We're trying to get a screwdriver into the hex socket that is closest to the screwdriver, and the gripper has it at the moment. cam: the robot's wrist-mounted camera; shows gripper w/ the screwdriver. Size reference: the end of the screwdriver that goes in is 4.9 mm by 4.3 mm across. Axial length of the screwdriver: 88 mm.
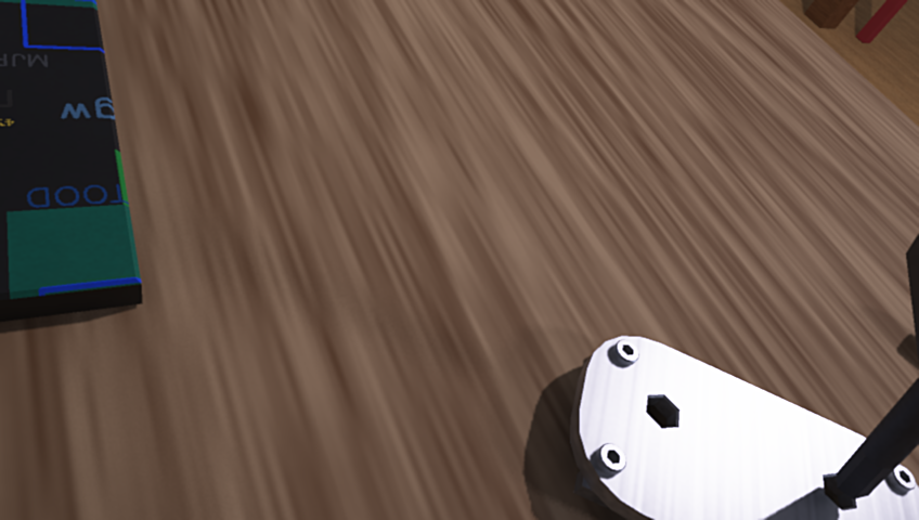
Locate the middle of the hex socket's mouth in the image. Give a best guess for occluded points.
[839, 491]
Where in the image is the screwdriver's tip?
[851, 485]
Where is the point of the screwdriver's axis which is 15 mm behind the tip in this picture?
[898, 434]
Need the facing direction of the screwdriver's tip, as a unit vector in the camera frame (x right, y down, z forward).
[0.00, 0.70, 0.71]
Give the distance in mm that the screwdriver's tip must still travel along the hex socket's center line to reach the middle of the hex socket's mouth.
2.4 mm
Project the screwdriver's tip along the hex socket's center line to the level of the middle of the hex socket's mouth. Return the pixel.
[839, 491]
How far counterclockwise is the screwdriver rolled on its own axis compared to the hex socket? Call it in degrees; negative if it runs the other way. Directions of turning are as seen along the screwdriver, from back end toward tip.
0
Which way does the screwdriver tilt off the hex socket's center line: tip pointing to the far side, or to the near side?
Far side
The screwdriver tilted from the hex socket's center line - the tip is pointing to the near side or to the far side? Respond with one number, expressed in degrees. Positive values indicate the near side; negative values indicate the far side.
-15
